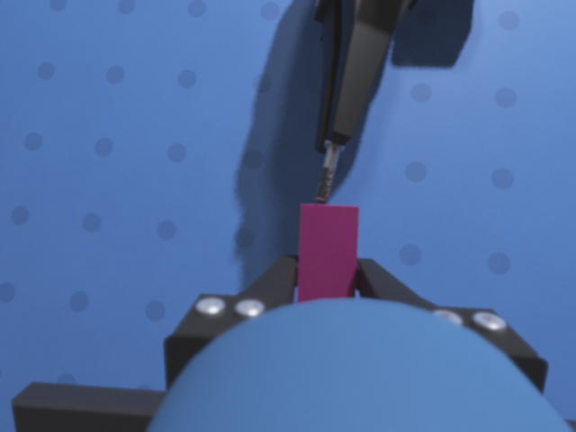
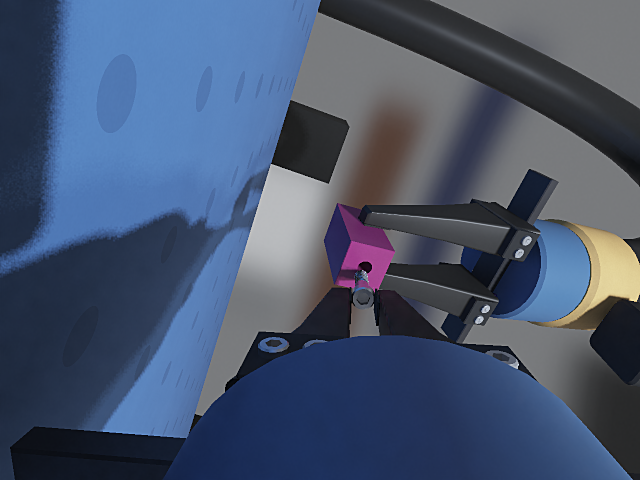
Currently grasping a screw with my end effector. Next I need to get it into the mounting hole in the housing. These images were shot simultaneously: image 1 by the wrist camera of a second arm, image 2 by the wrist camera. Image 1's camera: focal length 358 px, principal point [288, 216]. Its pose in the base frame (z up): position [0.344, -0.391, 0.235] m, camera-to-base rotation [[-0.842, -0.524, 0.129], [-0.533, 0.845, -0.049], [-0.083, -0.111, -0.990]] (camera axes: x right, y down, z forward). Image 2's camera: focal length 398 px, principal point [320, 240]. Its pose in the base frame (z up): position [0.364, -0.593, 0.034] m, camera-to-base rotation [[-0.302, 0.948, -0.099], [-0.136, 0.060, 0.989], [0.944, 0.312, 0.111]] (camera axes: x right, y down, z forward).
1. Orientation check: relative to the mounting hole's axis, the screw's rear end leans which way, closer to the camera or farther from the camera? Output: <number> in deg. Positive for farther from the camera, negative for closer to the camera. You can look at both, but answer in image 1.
15
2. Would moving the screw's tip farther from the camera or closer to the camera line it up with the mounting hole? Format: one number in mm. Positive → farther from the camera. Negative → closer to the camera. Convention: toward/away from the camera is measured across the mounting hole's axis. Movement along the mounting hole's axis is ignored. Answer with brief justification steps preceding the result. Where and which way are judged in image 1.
Image 1: leading end at [320, 201], mounting hole at [329, 205]
Image 2: leading end at [361, 276], mounting hole at [364, 267]
Let g be the gap along the axis, d the offset away from image 1's camera, and s the offset to the right in image 1
s ≈ -3.8 mm
In image 1 it looks 1.5 mm out along the axis: 1.0 g - 0.01 d = 1.5
In image 2 it looks -2.9 mm across the axis (right is positive): -0.76 d + 0.65 s = -2.9
Solving: g = 1.5 mm, d = 0.6 mm
So: -0.6
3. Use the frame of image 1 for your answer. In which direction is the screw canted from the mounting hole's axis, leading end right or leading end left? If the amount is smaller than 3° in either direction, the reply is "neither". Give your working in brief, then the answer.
Leading end at [320, 201]
20 mm back along its center line: [331, 159]
If it were straight, that would be at [322, 155]
The difference has a component of 8.5 px right
At about 2.25 px/mm, that's 8.5 / 2.25 = 3.8 mm
Its rear end leans asin(3.8 / 20) = 11° that way, so its leading end points left
So: Left
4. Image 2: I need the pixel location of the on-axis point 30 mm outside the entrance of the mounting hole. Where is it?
[379, 307]
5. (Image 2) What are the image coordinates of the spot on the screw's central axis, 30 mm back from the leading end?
[363, 298]
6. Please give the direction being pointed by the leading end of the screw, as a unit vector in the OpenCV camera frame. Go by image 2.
[0.07, -0.21, 0.98]
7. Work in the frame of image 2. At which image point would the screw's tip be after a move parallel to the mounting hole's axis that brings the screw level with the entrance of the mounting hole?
[360, 274]
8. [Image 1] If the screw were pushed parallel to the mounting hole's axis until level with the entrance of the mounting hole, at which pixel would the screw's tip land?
[320, 204]
